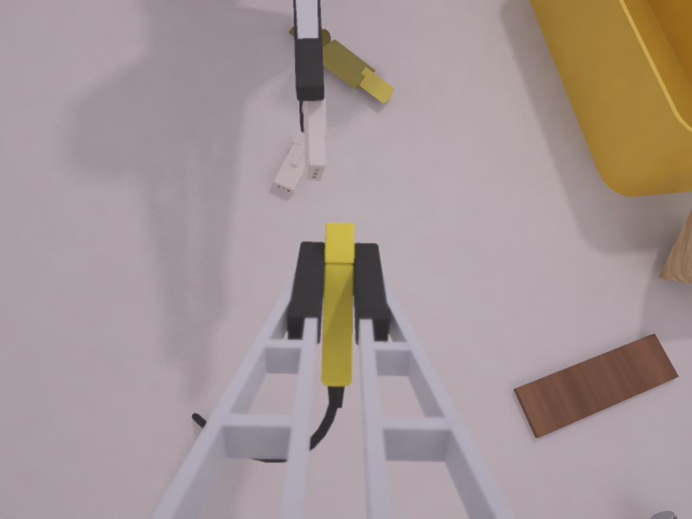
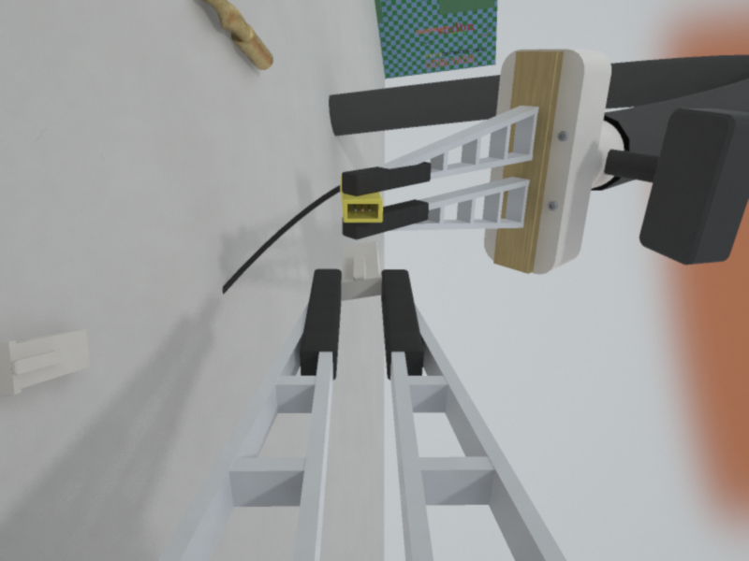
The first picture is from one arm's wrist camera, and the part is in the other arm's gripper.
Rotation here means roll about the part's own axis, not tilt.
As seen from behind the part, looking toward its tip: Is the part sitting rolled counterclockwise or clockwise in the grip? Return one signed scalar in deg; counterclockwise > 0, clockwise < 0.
10.1

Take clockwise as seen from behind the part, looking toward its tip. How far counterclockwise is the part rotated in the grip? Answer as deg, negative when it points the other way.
10.1

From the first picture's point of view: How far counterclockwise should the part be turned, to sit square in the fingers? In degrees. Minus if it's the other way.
10.1

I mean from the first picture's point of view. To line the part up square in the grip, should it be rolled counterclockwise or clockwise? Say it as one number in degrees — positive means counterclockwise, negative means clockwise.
10.1

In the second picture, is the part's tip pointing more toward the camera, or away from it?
away
